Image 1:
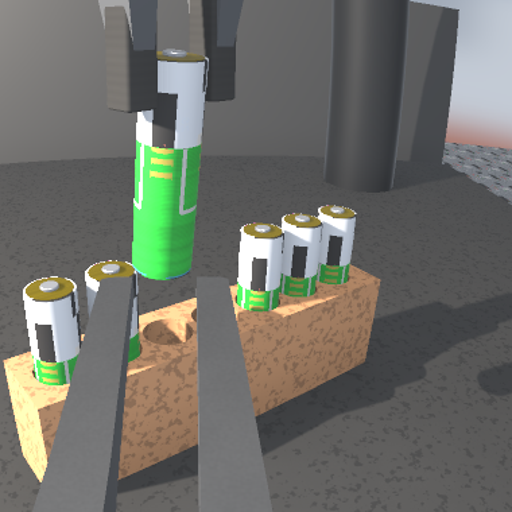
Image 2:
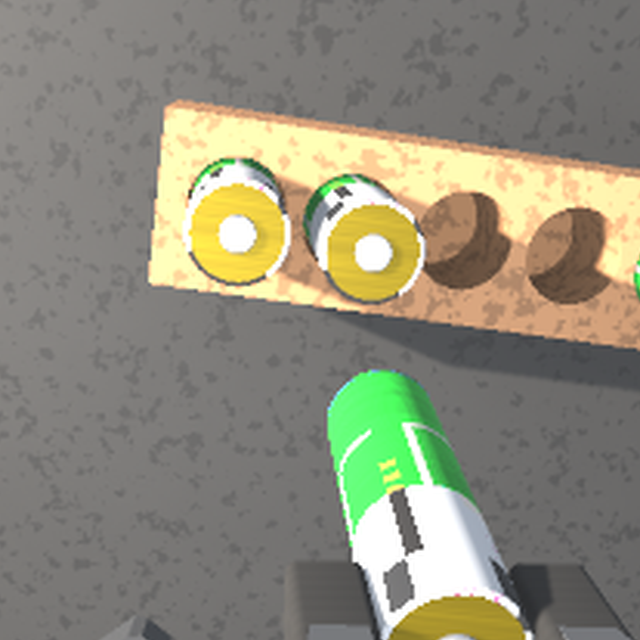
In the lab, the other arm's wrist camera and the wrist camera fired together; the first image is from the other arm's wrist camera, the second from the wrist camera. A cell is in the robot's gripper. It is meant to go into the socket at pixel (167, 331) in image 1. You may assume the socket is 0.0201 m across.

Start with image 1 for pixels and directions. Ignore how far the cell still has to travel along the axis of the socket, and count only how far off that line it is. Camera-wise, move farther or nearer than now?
Farther
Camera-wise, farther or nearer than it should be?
Nearer
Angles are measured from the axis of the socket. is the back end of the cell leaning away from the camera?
no
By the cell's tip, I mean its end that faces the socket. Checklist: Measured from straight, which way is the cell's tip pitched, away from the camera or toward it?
The tip is pitched 4° away from the camera.
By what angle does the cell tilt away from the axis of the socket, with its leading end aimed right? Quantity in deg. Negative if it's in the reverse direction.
-4
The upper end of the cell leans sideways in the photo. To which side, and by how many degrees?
Right, 4°
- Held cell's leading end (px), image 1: (161, 266)
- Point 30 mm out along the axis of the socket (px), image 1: (167, 262)
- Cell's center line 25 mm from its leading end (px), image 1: (166, 191)
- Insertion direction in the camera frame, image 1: [0.01, 0.86, 0.52]
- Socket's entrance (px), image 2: (463, 241)
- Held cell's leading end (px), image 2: (379, 418)
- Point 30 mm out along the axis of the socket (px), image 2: (500, 268)
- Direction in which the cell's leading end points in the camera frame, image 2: [-0.04, -0.45, 0.89]
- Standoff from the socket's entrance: 43.6 mm
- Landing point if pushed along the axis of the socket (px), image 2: (351, 351)
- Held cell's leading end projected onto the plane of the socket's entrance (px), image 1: (163, 379)
